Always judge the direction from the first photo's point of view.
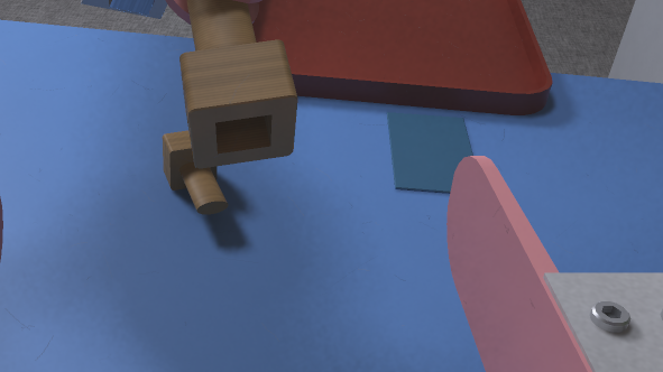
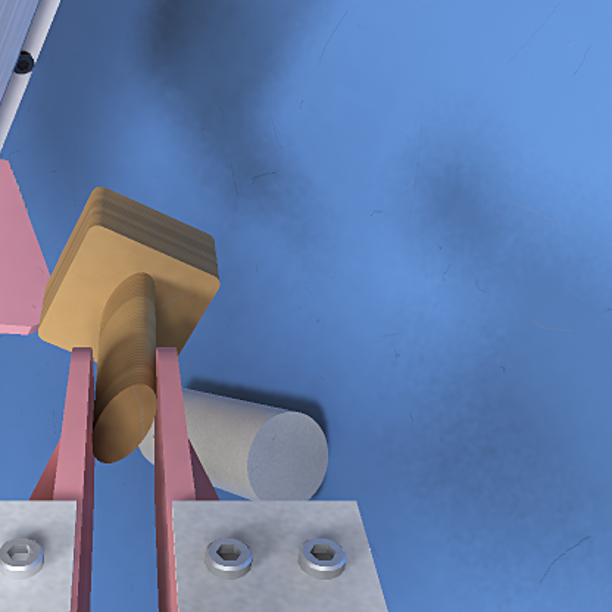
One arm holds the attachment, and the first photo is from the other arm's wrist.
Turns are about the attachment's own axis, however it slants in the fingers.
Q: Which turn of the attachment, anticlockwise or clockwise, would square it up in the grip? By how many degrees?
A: Clockwise, 26°
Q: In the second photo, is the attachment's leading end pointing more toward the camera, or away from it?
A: Away
